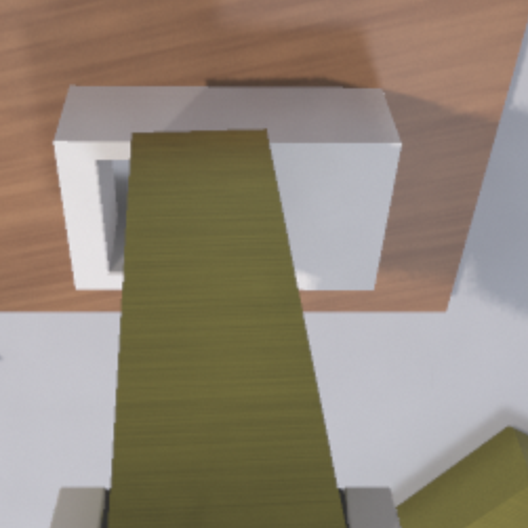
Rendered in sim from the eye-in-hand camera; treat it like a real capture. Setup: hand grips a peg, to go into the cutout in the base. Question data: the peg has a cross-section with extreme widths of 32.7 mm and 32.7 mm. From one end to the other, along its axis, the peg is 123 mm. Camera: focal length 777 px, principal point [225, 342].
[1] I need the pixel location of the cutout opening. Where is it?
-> [170, 221]
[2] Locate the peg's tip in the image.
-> [200, 186]
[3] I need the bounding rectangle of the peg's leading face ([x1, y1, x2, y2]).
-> [136, 131, 261, 236]
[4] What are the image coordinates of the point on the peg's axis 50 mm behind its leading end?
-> [208, 314]
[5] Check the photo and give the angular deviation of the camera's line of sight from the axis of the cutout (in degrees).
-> 35°
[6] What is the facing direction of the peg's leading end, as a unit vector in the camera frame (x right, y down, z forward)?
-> [-0.06, -0.69, 0.72]
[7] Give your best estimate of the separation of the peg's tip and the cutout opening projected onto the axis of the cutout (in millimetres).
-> 7 mm
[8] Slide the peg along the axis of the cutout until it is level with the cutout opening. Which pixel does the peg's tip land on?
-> [200, 171]
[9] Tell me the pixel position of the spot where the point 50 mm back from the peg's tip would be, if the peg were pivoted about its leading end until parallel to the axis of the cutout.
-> [199, 314]
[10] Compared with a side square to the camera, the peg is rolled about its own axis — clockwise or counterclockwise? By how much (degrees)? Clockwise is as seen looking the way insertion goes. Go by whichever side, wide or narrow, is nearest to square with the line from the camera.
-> Clockwise, 2°
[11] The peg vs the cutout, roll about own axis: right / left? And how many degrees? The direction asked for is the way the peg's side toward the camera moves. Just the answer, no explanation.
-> Left, 1°
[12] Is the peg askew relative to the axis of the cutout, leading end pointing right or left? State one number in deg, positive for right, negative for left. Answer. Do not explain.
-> -2
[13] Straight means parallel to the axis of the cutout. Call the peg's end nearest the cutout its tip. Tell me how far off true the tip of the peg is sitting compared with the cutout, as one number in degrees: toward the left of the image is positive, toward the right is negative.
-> 2°
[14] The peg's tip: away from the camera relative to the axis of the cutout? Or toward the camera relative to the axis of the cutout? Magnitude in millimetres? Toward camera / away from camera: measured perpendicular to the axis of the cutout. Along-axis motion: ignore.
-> Toward, 16 mm
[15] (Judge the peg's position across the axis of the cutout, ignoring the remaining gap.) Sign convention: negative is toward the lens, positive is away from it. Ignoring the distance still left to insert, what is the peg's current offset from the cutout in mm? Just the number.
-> -16
